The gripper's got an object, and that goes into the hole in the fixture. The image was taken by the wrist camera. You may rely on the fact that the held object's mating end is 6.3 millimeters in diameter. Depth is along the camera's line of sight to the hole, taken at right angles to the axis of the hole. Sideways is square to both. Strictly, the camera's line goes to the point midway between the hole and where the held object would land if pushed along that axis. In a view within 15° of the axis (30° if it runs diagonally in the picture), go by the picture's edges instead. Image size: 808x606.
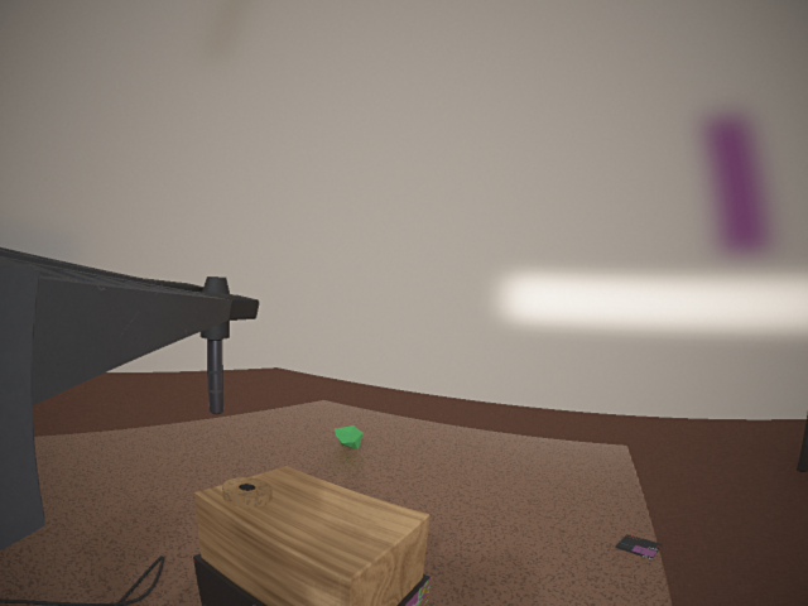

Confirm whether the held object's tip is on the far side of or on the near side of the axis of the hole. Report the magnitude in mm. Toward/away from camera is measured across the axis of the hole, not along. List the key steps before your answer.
Lower end at (216, 412), hole at (247, 487)
Gap along the axis ≈ 27.1 mm
Pushed straight in, it lands at (218, 476)
Its miss has a component of 10.5 px to the far side
Scale that way ≈ 1.01 px/mm
Offset = 10.5 / 1.01 = 10.4 mm
Final answer: far side, 10.4 mm
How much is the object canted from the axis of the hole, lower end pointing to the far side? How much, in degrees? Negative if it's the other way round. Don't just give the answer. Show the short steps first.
If it were straight, the object would be seen about 76° from end-on
It's seen about 70° from end-on
Its upper end leans 76 - 70 = 6° to the near side, so its lower end points to the far side
Final answer: +6
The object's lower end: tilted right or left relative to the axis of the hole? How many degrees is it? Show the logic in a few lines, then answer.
Lower end at (216, 412)
50 mm back along its center line: (216, 283)
If it were straight, that would be at (224, 284)
The difference has a component of 7.2 px left
At about 2.56 px/mm, that's 7.2 / 2.56 = 2.8 mm
Its upper end leans asin(2.8 / 50) = 3° that way, so its lower end points right
Final answer: right, 3°
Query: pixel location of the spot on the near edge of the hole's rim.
(247, 491)
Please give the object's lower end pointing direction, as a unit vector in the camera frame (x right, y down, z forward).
[-0.07, 1.00, 0.06]
